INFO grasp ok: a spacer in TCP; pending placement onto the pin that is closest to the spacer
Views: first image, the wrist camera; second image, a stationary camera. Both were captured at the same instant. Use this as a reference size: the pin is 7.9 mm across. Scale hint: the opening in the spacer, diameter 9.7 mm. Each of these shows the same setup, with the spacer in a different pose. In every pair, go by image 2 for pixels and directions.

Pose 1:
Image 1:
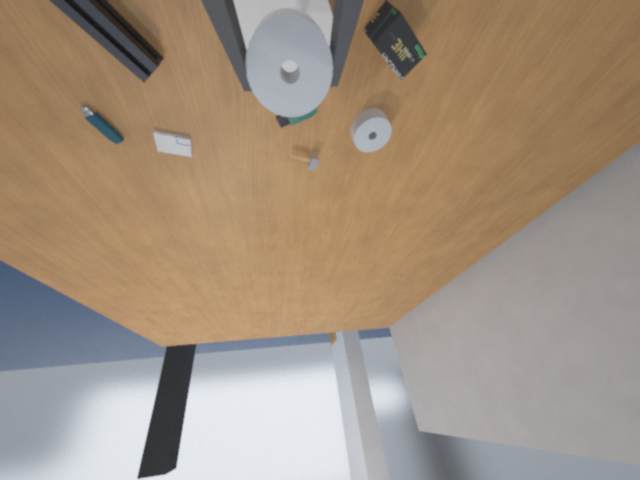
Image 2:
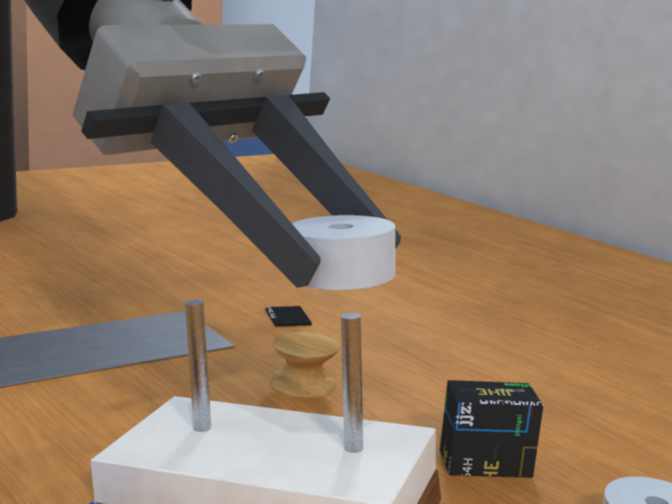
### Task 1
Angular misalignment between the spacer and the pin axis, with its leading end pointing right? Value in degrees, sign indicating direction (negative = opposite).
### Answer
0
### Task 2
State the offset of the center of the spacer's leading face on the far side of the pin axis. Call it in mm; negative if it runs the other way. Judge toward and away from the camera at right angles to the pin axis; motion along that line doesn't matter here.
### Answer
-3.1
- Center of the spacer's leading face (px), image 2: (342, 275)

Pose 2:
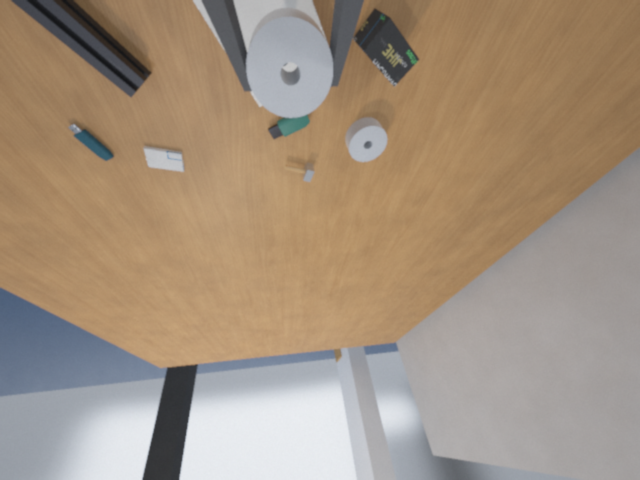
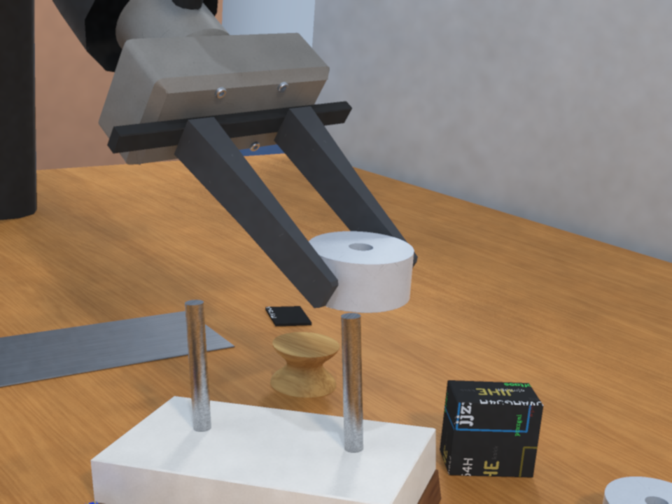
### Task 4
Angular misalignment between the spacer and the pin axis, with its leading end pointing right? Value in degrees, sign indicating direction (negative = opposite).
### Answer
-5
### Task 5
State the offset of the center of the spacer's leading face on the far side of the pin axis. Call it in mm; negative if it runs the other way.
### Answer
2.7
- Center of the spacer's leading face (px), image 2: (357, 293)

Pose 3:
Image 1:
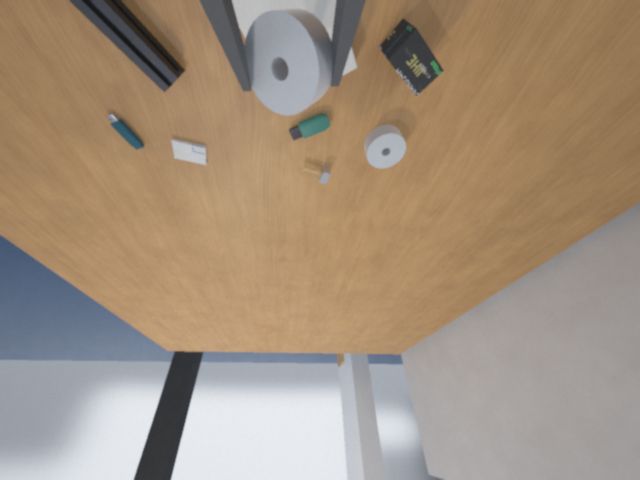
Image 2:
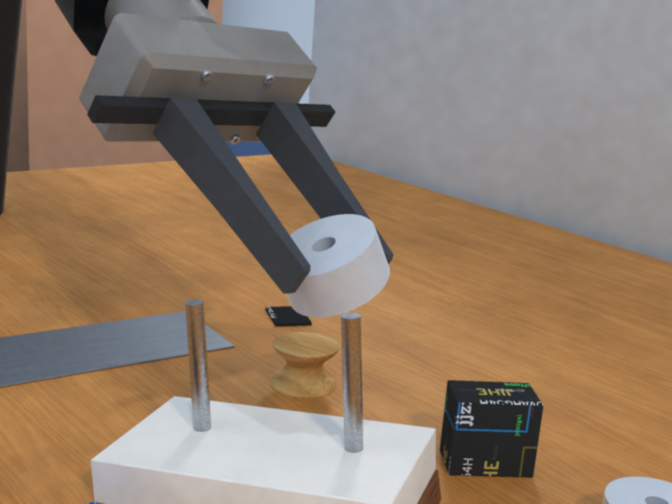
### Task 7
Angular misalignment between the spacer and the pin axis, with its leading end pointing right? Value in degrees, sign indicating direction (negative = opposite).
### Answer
17
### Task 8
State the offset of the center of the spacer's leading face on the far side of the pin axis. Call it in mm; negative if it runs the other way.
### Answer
0.0
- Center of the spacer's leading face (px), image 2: (339, 284)

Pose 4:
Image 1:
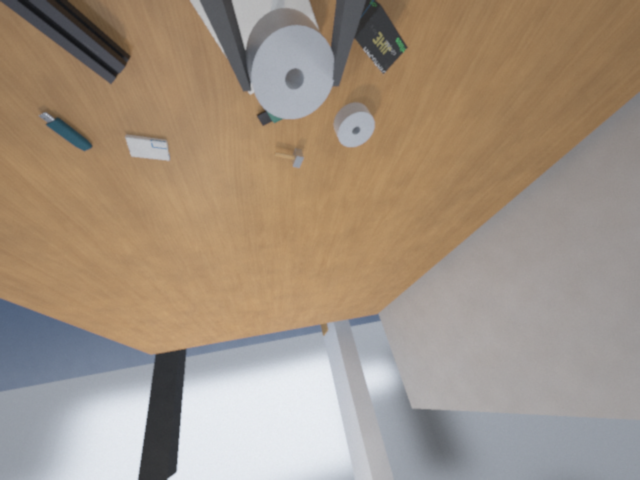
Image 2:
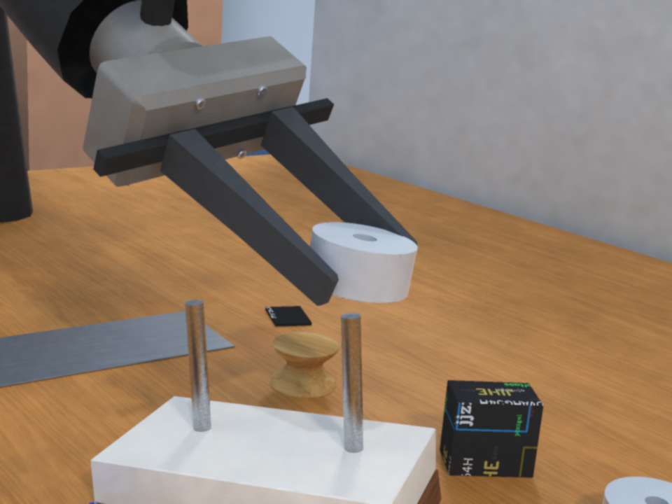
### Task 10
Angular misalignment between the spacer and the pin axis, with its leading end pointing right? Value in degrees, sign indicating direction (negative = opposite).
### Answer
-12
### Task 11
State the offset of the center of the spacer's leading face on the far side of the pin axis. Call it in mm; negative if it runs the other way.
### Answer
0.9
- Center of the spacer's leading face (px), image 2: (356, 284)

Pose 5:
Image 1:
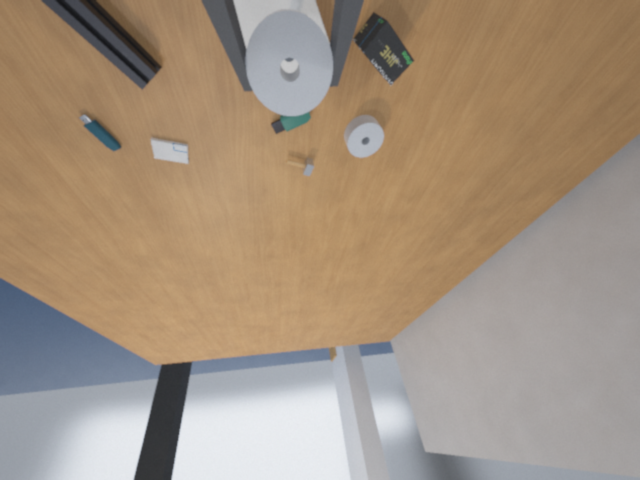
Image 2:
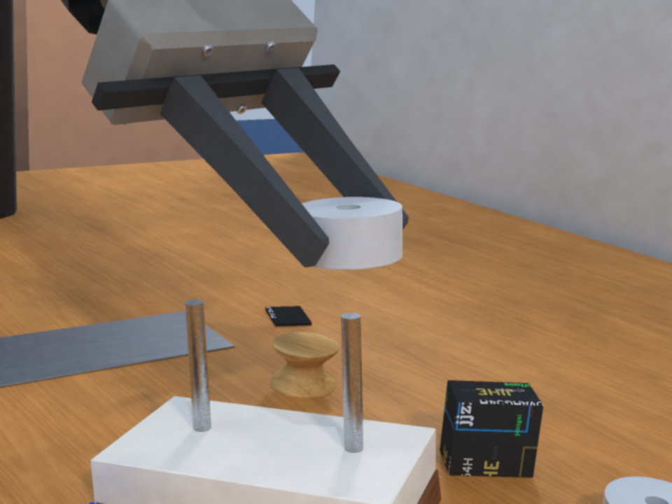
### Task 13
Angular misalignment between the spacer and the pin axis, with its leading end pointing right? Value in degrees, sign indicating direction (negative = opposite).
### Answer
0
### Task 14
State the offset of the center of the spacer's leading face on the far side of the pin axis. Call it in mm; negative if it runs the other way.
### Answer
0.0
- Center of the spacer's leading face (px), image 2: (349, 256)
